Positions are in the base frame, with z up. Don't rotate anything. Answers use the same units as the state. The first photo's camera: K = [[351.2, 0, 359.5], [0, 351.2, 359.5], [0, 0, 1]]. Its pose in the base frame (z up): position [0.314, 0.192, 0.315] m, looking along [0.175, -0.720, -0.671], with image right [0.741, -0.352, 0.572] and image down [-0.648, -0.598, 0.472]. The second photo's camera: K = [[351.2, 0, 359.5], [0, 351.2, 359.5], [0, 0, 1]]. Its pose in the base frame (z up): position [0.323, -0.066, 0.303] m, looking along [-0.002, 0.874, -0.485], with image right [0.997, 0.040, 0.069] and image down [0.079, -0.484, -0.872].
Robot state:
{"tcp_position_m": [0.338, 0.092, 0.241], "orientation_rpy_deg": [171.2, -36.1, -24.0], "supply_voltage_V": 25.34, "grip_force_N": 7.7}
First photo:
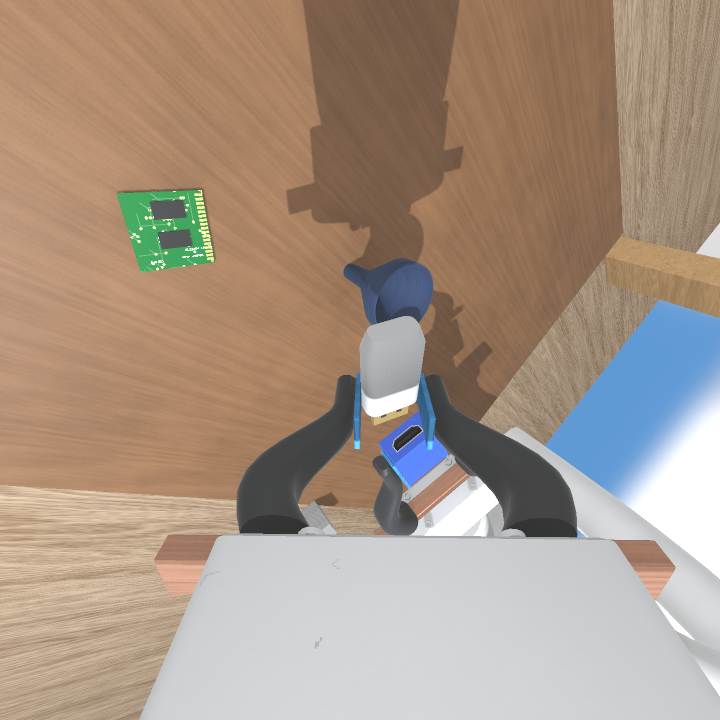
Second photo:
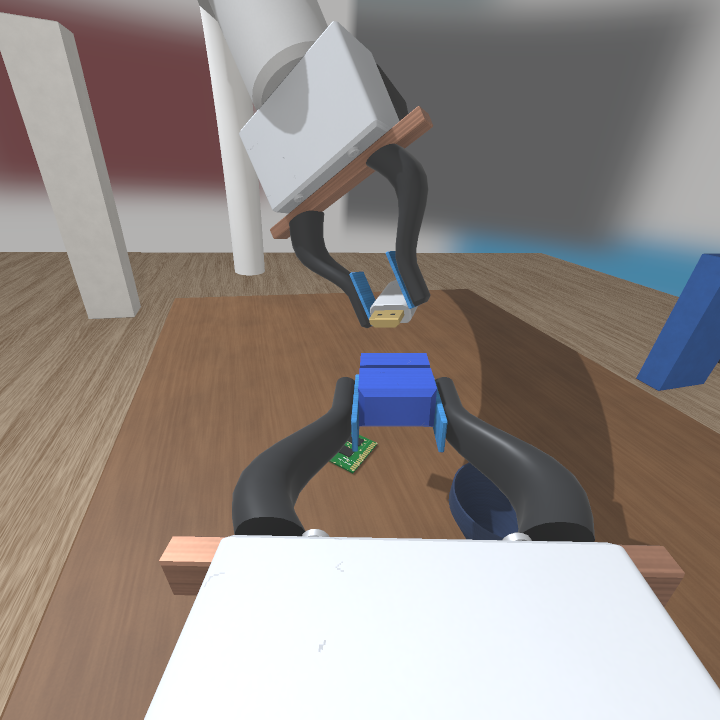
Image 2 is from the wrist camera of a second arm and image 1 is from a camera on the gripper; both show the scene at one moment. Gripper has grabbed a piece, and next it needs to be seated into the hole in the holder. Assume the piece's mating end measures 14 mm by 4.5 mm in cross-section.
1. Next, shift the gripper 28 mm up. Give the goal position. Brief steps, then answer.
Now at [0.338, 0.092, 0.241]
Move by [0.000, 0.000, 0.028]
x: 0.338 + 0.000 = 0.338
y: 0.092 + 0.000 = 0.092
z: 0.241 + 0.028 = 0.269
Answer: [0.338, 0.092, 0.269]
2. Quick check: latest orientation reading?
[171.2, -36.1, -24.0]
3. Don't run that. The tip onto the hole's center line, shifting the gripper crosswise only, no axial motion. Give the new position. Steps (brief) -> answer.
Now at [0.338, 0.092, 0.241]
Move by [0.003, 0.000, -0.006]
x: 0.338 + 0.003 = 0.341
y: 0.092 + 0.000 = 0.092
z: 0.241 - 0.006 = 0.235
Answer: [0.341, 0.092, 0.235]
